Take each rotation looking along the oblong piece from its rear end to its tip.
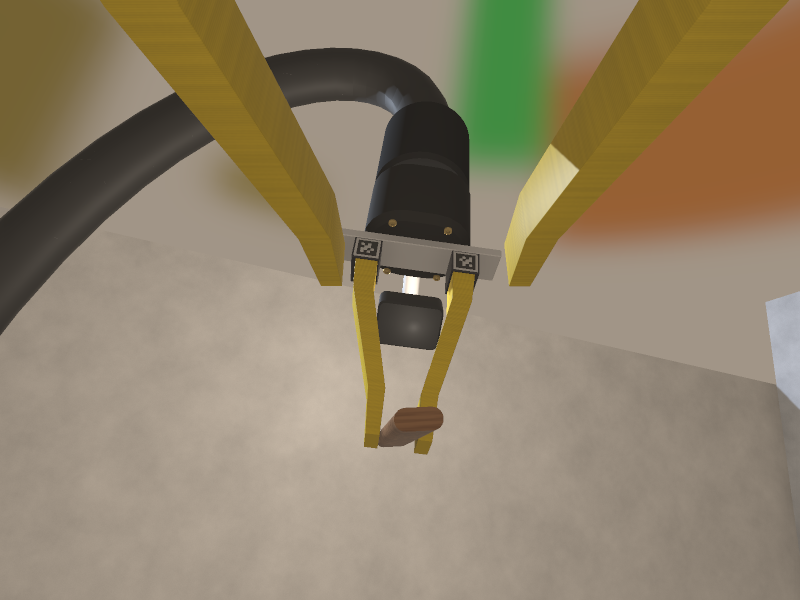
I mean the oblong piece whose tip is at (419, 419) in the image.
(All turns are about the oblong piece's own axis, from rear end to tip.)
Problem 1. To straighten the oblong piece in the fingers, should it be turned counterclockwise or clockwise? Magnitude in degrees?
Counterclockwise, 10°

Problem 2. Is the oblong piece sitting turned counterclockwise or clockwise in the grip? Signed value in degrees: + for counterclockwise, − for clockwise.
-10
